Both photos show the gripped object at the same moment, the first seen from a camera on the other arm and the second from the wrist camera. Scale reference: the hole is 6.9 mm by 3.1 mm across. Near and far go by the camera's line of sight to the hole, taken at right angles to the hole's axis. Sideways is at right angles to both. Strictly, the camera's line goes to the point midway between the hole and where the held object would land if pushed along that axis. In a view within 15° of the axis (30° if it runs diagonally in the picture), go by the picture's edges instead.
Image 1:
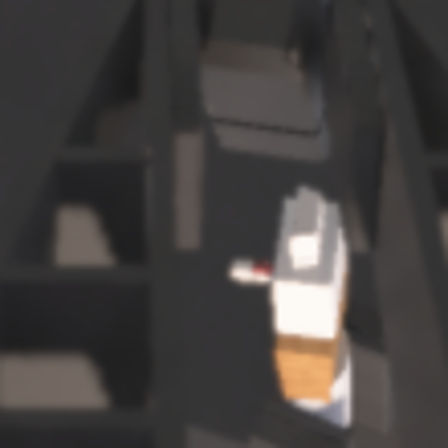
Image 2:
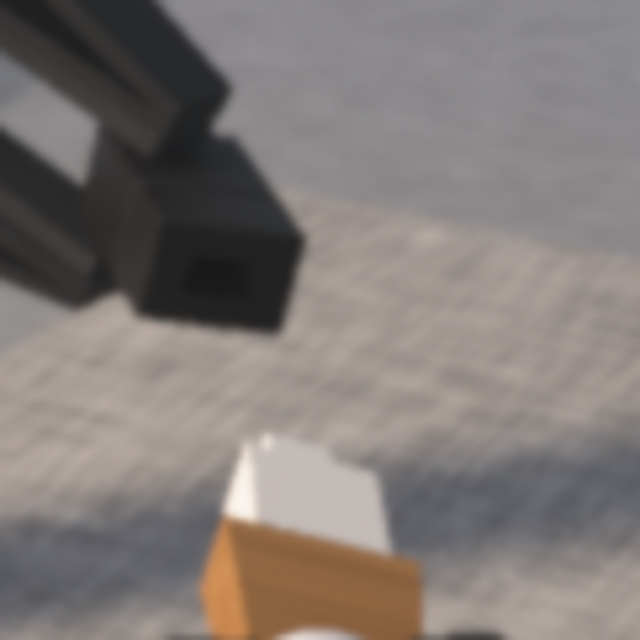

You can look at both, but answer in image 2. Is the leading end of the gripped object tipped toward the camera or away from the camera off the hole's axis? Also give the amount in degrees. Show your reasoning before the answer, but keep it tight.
Leading end at x=294, y=455
20 mm back along its center line: x=311, y=584
If it were straight, that would be at x=375, y=590
The difference has a component of 33.9 px toward the camera
At about 12.89 px/mm, that's 33.9 / 12.89 = 2.6 mm
Its rear end leans asin(2.6 / 20) = 7° that way, so its leading end points away from the camera
So: Away, 7°

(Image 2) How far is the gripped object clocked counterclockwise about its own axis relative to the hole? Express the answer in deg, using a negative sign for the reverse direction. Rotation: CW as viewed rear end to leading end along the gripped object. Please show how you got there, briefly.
Across its leading end, its midline runs from x=255, y=445 to x=333, y=464
Matched to the hole, that would run from x=254, y=447 to x=334, y=463
So it's rolled about 3° clockwise
So: -3

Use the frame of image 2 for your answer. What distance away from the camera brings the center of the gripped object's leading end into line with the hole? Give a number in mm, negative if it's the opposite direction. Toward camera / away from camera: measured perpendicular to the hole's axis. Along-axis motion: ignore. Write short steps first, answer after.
Image 2: leading end at x=294, y=455, hole at x=221, y=278
Image 1: leading end at x=307, y=213, hole at x=285, y=83
Let g be the gap along the axis, d the offset away from image 2's camera, and s the offset to the right in image 2
s ≈ -2.2 mm
In image 2 it looks 13.2 mm out along the axis: 0.46 g + 0.89 d + 0.01 s = 13.2
In image 1 it looks 12.6 mm out along the axis: 0.32 g - 0.87 d - 0.38 s = 12.6
Solving: g = 32.1 mm, d = -1.7 mm
So: 1.7

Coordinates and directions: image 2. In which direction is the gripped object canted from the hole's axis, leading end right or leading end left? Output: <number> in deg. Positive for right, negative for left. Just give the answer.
9

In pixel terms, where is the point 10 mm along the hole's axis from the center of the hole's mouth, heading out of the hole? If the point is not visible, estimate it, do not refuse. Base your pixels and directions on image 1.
x=295, y=118

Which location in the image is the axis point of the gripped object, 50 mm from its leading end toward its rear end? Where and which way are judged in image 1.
x=318, y=409

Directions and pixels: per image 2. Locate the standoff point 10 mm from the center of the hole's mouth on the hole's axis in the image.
x=253, y=329

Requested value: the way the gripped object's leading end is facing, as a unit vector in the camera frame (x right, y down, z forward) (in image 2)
[0.02, -0.50, 0.87]

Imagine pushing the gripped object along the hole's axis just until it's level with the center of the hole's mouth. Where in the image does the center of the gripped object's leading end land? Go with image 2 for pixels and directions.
x=187, y=276

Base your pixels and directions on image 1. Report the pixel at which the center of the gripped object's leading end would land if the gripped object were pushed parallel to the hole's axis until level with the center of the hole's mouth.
x=277, y=114
